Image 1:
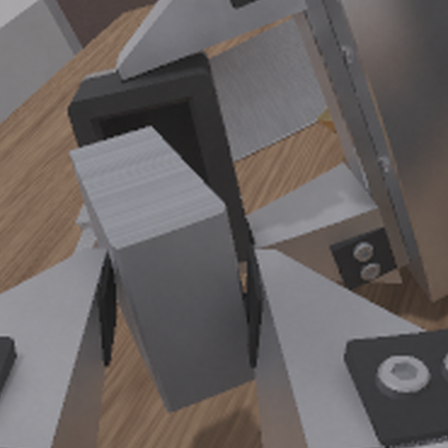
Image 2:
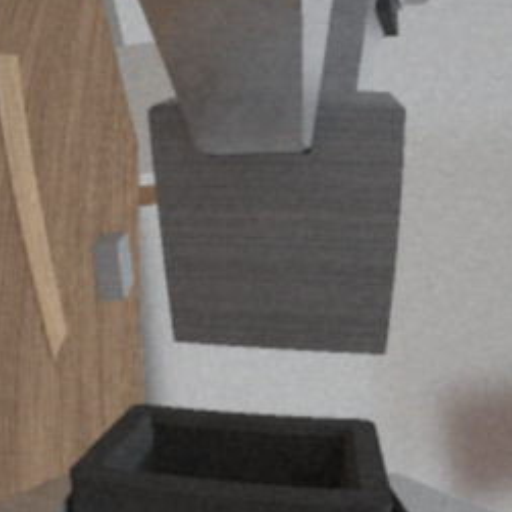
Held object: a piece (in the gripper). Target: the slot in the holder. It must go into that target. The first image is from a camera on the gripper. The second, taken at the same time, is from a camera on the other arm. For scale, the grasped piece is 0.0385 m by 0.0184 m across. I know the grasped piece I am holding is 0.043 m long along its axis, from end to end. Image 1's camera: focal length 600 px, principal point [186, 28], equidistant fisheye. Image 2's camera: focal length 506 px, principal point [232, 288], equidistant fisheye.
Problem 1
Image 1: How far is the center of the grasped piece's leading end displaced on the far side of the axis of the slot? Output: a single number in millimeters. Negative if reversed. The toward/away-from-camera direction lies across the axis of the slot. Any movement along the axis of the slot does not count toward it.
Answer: -5.4
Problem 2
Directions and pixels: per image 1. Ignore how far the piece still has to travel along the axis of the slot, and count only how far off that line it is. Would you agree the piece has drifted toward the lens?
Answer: Yes
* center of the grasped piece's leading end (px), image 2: [283, 324]
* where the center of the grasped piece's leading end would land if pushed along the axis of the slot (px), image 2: [278, 440]
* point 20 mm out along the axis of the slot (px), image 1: [161, 227]
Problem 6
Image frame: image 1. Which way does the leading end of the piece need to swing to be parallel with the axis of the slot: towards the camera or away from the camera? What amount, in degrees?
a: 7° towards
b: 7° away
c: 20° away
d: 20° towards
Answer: a
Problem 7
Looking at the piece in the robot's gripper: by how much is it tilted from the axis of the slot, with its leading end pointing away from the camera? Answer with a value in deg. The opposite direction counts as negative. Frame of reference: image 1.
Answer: +7
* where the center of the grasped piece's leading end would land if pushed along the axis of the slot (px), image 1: [138, 166]
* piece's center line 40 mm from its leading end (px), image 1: [189, 312]
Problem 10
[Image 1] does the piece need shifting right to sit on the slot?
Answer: yes
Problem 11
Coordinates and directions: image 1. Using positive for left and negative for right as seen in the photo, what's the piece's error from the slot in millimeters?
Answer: +7.3 mm
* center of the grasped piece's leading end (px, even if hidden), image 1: [130, 214]
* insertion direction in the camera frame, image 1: [0.00, -0.22, 0.98]
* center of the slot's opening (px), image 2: [238, 448]
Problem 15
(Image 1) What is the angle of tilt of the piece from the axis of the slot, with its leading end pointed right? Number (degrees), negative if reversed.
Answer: -18
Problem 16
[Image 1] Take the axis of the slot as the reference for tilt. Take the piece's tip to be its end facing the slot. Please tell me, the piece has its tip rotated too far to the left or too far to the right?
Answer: Too far to the left.
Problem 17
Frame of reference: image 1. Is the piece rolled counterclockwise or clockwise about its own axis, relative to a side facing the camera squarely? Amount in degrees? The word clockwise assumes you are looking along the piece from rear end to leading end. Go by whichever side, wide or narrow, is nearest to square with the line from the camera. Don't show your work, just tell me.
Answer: clockwise, 12°
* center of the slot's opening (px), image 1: [163, 188]
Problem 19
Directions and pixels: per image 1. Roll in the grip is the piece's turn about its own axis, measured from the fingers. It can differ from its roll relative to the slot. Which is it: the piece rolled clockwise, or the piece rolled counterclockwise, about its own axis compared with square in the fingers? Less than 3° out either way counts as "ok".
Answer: counterclockwise
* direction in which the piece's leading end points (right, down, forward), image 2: [0.05, 0.89, 0.46]
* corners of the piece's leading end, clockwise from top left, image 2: [200, 298], [376, 307], [381, 354], [178, 342]
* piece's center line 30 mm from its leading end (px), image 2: [281, 172]
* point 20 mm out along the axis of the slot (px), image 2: [239, 352]
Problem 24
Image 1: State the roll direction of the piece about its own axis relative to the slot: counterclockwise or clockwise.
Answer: clockwise
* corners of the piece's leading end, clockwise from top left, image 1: [72, 152], [147, 129], [182, 267], [115, 290]
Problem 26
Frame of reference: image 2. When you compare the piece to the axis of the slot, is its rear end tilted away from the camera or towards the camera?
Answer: towards
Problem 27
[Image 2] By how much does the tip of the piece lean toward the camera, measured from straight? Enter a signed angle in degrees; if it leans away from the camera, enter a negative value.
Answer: -19°
